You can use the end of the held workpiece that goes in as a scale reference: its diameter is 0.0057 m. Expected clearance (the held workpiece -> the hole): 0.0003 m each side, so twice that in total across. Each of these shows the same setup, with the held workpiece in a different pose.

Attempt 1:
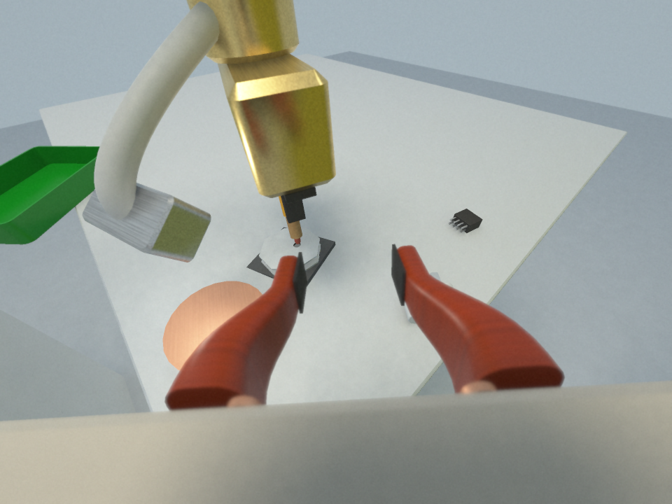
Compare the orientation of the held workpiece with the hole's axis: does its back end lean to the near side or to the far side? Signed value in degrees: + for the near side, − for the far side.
-9.4
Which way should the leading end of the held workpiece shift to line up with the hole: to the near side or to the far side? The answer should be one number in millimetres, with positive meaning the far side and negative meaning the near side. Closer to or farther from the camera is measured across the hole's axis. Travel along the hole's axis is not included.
-0.1
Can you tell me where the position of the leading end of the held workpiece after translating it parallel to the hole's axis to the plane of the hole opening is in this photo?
[298, 244]
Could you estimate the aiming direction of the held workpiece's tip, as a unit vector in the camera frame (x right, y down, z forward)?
[0.11, 0.80, 0.59]

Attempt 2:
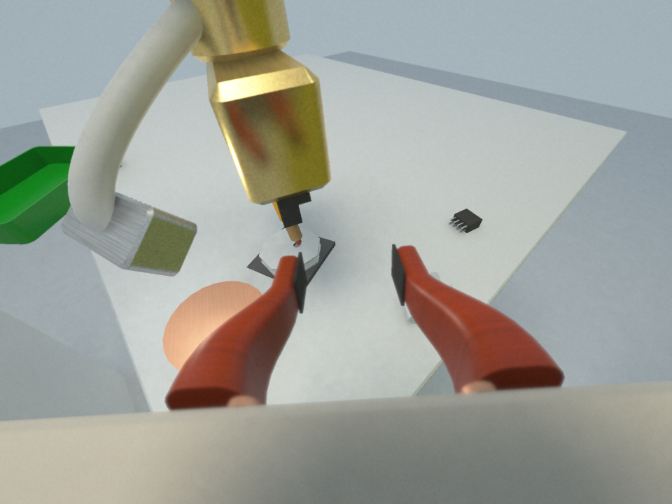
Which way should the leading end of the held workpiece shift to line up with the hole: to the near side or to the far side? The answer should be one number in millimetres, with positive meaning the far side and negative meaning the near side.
3.5
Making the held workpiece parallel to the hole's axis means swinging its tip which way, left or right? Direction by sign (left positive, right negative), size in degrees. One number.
7.0
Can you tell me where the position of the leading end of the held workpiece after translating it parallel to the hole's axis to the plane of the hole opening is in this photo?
[299, 246]
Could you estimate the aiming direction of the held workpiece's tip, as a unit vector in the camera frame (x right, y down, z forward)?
[0.21, 0.68, 0.70]

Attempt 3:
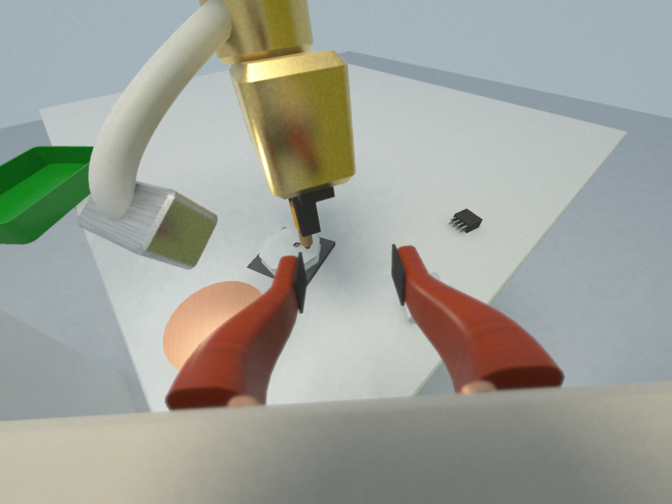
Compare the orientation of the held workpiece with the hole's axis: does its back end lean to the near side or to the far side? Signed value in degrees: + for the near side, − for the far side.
8.7
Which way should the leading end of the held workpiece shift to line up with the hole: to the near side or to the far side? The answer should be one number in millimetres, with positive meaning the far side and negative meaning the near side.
8.2
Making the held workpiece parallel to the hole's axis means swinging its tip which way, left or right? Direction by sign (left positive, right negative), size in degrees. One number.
-1.1
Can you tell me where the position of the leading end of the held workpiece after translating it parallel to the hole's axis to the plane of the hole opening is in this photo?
[307, 248]
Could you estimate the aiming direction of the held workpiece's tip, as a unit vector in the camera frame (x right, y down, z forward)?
[0.02, 0.59, 0.80]

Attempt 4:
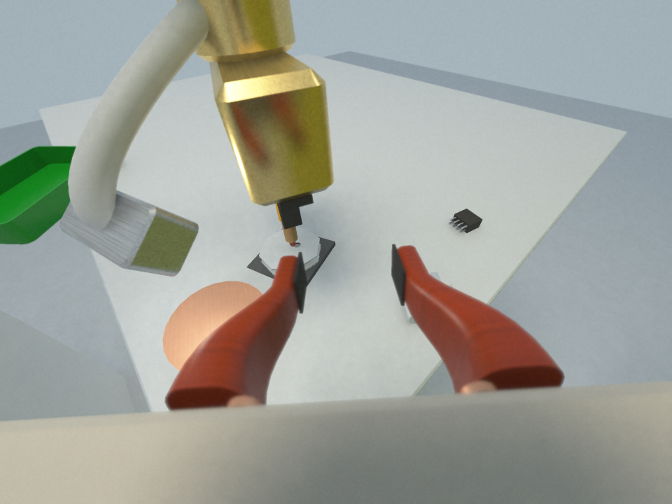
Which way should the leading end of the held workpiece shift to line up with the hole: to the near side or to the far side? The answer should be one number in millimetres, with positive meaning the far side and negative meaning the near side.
3.2
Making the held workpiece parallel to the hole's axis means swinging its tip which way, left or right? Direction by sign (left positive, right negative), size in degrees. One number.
-2.5
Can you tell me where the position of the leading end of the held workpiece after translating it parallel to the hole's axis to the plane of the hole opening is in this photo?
[293, 248]
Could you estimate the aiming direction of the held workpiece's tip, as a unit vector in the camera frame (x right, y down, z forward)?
[0.04, 0.71, 0.71]

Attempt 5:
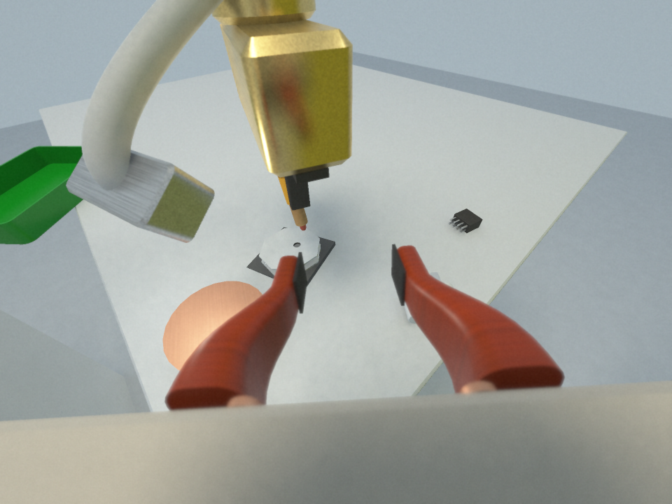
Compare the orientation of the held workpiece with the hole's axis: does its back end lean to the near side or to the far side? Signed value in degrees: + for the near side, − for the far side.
-1.4
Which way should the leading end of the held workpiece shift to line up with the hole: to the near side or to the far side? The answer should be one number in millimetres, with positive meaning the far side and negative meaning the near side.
-1.2
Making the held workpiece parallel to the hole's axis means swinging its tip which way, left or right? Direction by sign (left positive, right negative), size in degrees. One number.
3.9
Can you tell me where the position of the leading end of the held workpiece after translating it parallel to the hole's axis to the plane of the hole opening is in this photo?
[306, 241]
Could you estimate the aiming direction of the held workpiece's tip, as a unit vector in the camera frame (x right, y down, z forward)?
[0.15, 0.70, 0.70]

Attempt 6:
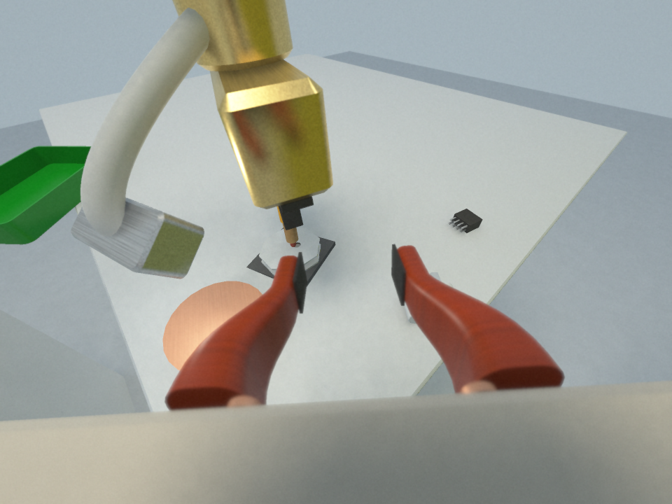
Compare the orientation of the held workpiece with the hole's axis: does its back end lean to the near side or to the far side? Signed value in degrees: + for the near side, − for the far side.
-0.3
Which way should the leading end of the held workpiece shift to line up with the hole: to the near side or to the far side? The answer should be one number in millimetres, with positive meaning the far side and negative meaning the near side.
0.4
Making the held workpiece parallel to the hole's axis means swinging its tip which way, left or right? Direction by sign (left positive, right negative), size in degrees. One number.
-2.8
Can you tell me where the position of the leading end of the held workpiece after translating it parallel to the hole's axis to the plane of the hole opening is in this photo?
[293, 246]
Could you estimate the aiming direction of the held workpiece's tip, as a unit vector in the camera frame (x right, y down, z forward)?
[0.03, 0.71, 0.70]

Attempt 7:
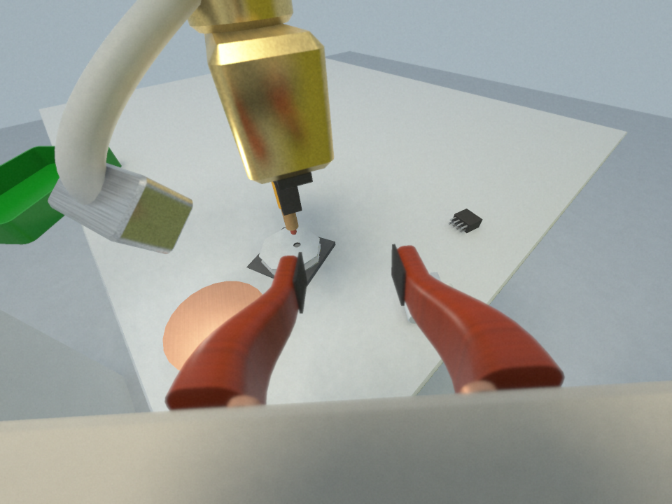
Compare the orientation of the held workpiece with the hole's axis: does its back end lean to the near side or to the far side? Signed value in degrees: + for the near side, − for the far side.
0.0
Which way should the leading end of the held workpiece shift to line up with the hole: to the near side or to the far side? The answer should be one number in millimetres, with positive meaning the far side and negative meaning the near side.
0.0
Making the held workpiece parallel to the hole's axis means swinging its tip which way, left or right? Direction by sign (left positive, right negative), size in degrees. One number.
0.0
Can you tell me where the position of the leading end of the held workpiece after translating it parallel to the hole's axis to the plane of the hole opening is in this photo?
[297, 244]
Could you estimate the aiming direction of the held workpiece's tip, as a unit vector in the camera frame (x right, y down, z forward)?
[0.08, 0.70, 0.71]

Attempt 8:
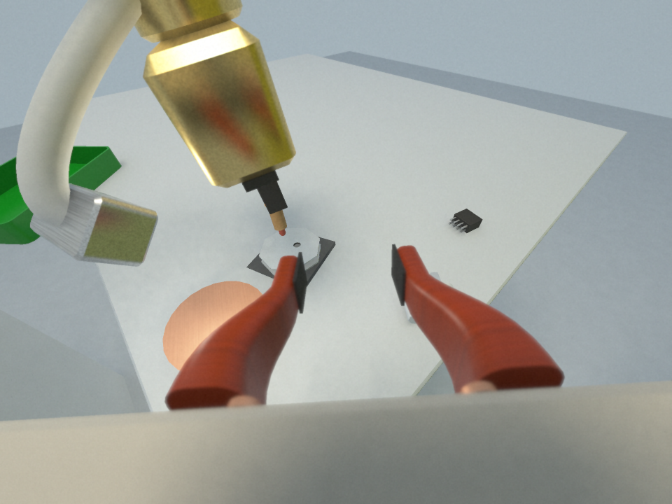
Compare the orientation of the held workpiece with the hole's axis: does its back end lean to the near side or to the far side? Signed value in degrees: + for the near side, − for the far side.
-7.4
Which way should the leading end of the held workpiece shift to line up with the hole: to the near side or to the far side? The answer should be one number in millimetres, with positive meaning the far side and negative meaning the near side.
0.8
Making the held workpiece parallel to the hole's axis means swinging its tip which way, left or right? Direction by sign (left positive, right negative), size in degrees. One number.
0.9
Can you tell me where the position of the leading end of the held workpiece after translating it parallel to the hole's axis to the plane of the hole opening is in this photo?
[287, 248]
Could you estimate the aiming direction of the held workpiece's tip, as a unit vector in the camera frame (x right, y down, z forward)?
[0.13, 0.78, 0.62]
